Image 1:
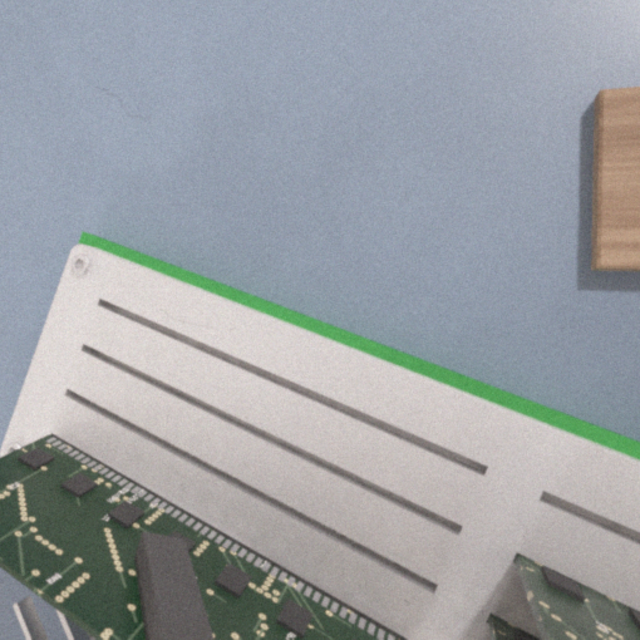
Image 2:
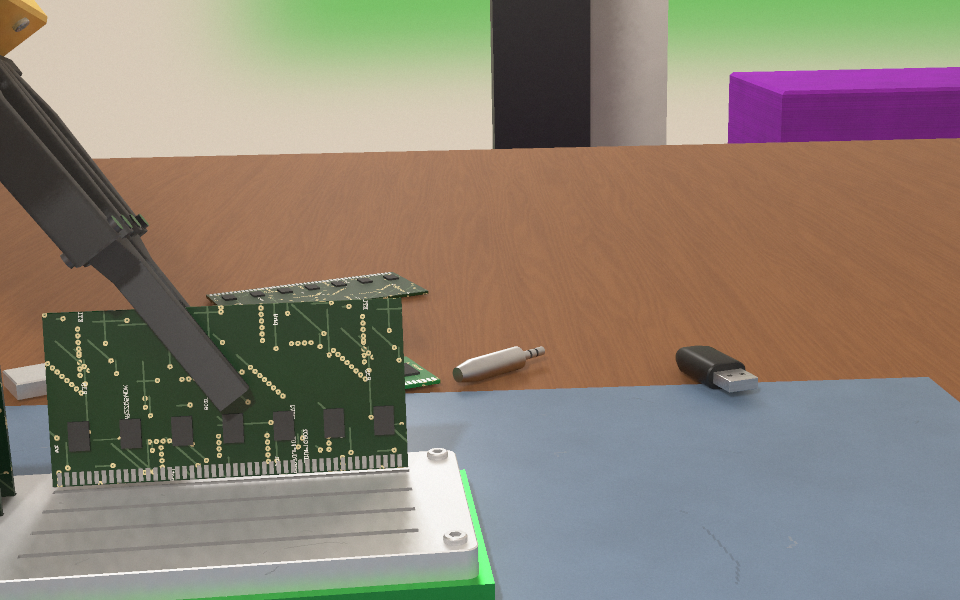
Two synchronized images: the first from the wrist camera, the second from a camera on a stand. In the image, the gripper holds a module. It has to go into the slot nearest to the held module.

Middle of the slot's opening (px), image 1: [204, 526]
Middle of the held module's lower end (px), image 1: [203, 527]
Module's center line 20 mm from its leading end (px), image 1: [167, 564]
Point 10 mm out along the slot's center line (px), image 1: [190, 537]
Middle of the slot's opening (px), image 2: [233, 481]
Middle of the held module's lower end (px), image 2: [233, 476]
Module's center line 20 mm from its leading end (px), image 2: [229, 406]
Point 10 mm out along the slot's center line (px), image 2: [231, 447]
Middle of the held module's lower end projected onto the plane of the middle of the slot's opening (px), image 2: [233, 481]
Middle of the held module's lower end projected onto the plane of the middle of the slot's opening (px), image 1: [204, 525]
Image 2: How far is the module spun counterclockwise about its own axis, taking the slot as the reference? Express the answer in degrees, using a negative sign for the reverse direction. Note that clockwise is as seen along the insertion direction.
0.0
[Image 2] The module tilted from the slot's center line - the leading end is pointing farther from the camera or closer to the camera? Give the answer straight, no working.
Closer
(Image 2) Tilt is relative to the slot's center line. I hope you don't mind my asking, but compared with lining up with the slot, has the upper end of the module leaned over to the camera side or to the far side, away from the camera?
Far side
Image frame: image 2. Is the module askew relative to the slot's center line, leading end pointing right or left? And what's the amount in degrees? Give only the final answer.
1.2 deg left
